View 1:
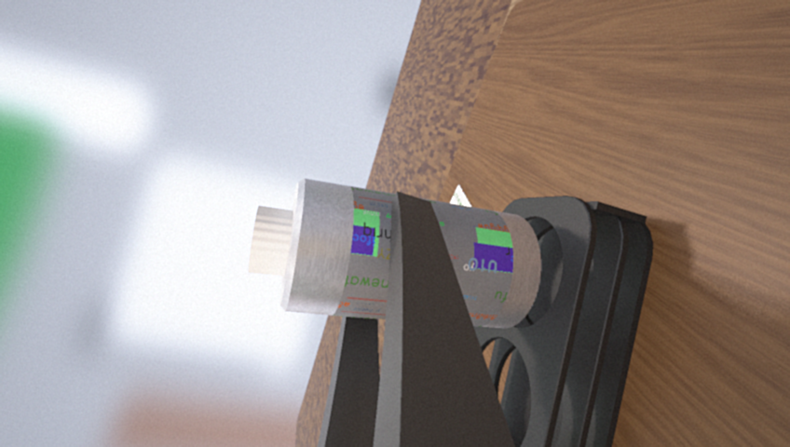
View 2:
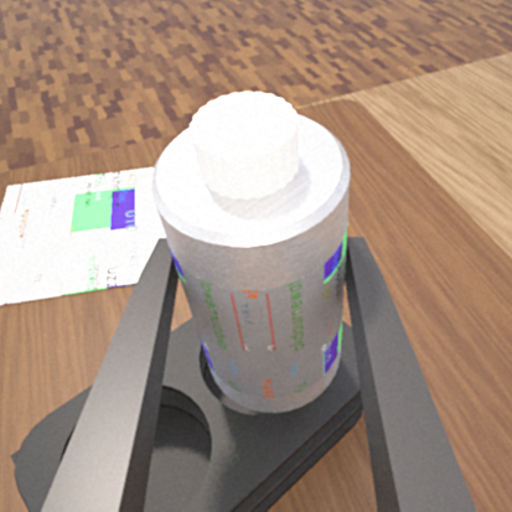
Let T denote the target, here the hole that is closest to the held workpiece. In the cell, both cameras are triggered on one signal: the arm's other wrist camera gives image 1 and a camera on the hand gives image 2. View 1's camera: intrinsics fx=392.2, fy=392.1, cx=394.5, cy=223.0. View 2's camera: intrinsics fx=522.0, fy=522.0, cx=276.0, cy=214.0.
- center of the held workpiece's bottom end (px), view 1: [507, 270]
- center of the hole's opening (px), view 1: [523, 270]
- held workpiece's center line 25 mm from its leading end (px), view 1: [454, 263]
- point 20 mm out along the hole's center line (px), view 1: [484, 261]
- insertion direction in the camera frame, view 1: [0.94, 0.23, 0.26]
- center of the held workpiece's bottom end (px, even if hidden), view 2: [274, 350]
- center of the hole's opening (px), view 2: [264, 353]
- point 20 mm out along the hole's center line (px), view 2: [262, 323]
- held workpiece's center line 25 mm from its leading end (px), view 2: [269, 312]
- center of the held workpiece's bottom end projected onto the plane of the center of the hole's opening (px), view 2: [275, 368]
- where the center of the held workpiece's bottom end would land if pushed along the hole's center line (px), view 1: [532, 276]
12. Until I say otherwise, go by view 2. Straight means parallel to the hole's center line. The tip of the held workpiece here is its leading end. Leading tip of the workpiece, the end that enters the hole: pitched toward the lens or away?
Away
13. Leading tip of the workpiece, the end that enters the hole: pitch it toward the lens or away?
Toward the lens
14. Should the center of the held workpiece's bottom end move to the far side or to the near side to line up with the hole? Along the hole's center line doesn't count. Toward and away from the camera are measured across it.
far side
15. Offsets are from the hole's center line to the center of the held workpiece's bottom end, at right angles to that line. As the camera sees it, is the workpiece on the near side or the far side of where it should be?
the near side
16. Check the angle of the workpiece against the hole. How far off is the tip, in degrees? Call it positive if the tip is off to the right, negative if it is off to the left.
+3°
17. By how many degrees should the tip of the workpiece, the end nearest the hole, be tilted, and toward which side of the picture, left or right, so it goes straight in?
3° to the left
